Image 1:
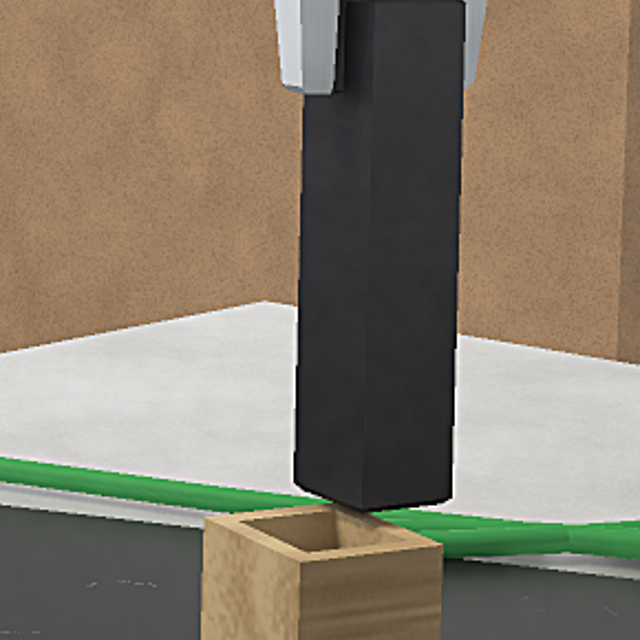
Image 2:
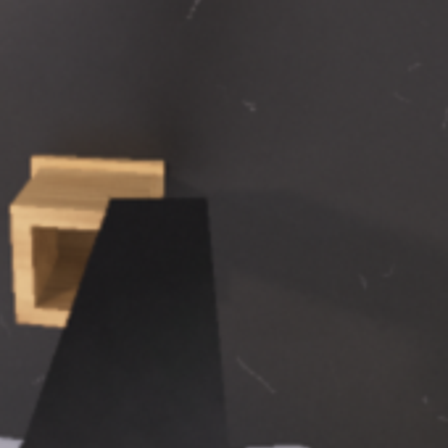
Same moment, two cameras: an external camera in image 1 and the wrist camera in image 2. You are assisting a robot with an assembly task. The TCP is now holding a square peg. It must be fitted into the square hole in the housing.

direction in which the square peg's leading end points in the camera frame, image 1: [-0.02, 1.00, 0.05]
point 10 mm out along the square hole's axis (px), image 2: (70, 294)
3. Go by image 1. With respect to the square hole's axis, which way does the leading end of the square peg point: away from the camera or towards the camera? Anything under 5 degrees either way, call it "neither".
neither
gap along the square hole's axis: 1.6 mm
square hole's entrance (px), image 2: (78, 271)
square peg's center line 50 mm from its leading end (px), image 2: (142, 388)
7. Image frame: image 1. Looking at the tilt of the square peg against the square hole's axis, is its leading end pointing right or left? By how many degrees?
0 degrees
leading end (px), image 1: (371, 497)
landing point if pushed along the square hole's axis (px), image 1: (371, 507)
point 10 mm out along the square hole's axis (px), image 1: (323, 466)
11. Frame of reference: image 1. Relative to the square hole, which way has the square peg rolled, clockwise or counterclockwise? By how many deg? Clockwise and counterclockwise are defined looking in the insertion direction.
counterclockwise, 1 degree
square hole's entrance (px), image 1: (321, 530)
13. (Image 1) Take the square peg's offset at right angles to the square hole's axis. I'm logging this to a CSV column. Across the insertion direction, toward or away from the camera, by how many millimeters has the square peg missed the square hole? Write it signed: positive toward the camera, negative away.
-16.0
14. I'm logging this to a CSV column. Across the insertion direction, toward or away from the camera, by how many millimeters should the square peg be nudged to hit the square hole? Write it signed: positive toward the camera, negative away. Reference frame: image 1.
16.0
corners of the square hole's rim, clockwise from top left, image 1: (237, 520), (335, 509), (407, 540), (306, 552)
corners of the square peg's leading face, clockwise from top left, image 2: (117, 200), (200, 201), (200, 276), (119, 275)
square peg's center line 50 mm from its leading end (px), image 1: (379, 187)
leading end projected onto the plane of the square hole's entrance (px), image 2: (159, 236)
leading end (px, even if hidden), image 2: (159, 239)
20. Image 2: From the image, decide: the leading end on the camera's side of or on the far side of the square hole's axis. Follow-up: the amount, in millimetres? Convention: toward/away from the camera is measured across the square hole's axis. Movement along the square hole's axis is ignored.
camera's side, 11.6 mm
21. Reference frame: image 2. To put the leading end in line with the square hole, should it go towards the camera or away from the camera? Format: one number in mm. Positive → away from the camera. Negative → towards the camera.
11.6
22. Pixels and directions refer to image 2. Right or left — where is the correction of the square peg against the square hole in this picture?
Left
